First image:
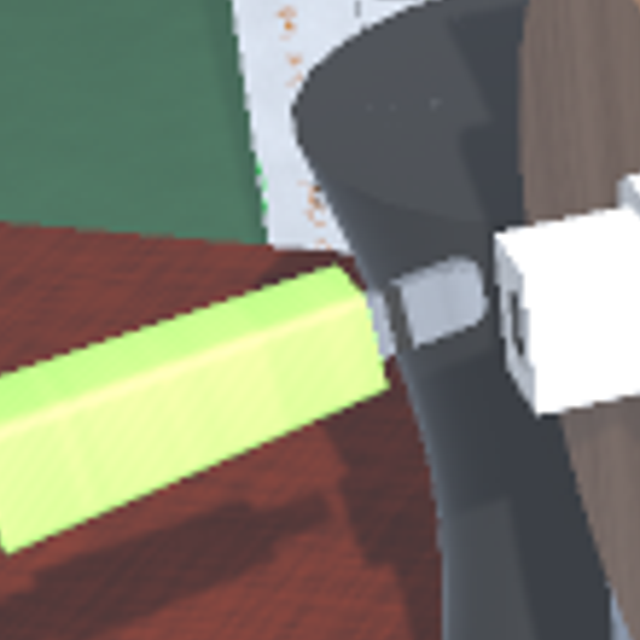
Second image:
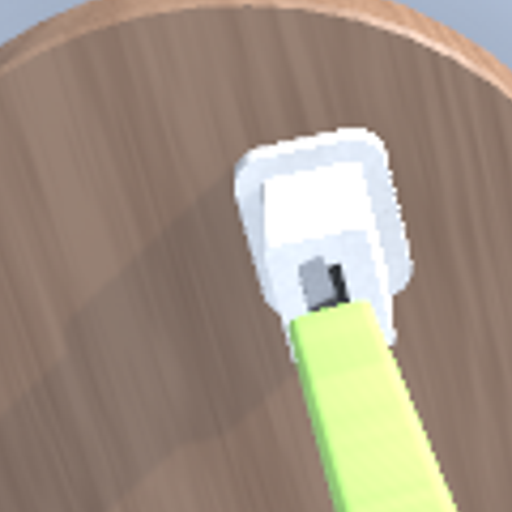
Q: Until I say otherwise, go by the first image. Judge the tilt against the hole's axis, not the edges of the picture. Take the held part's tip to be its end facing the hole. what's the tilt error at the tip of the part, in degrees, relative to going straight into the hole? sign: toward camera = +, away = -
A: -4.3°
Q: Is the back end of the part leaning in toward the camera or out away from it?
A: toward
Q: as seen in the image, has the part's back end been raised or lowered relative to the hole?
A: it's been lowered.
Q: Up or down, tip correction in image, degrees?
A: Down 8.7°
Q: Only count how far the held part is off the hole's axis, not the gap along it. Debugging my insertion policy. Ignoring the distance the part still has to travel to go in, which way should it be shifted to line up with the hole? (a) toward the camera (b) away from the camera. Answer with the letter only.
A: b
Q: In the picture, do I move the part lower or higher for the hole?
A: Move it lower in the picture.
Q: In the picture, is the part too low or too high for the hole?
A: It's too high in the picture.
